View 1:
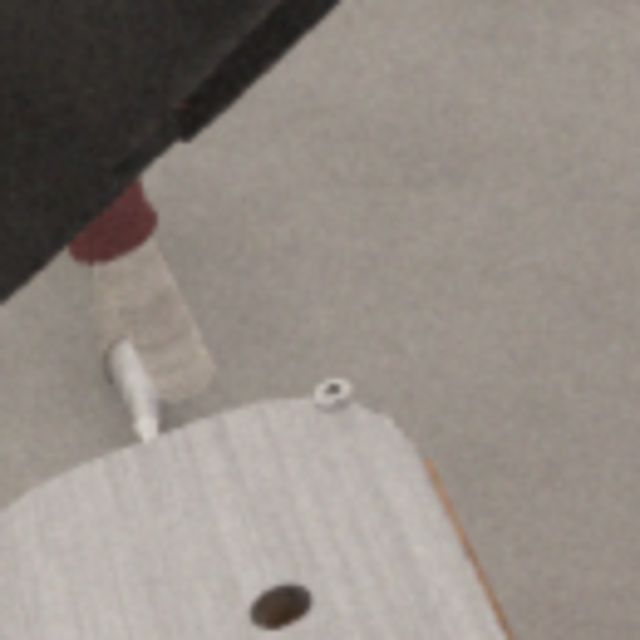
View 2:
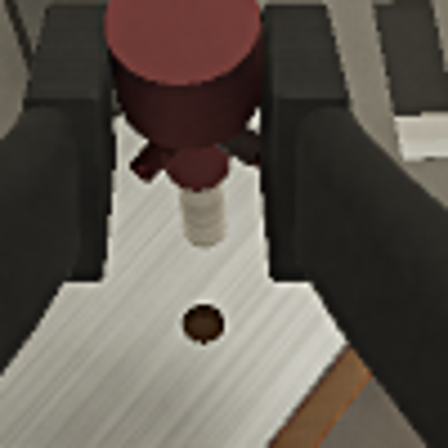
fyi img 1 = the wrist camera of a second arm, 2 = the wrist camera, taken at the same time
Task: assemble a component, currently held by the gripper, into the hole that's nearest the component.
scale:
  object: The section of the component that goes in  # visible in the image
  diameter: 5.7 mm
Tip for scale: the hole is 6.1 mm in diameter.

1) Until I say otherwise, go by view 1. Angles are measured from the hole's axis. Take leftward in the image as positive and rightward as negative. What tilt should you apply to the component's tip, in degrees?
4°
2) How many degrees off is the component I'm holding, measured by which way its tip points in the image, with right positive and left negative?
4°
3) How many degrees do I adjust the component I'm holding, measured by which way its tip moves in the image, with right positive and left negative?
-4°
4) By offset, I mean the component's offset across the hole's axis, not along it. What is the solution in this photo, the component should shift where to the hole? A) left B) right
B
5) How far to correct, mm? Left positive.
-1 mm
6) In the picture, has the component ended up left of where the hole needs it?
Yes
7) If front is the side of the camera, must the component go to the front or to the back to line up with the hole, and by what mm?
To the front, 1 mm.
